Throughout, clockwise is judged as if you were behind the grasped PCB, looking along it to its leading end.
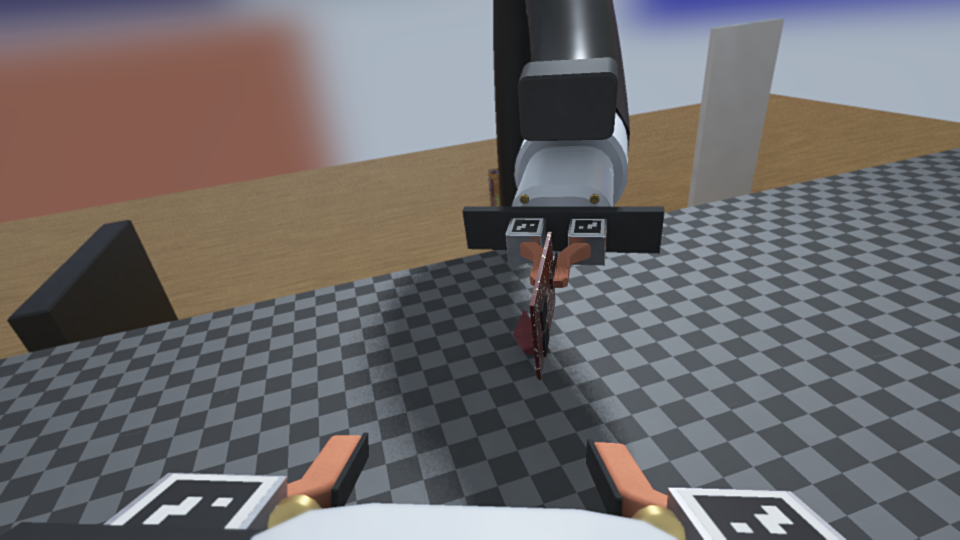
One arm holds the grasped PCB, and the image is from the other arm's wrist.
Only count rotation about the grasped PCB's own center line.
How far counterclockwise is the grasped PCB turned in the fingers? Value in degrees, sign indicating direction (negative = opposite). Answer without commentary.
-1
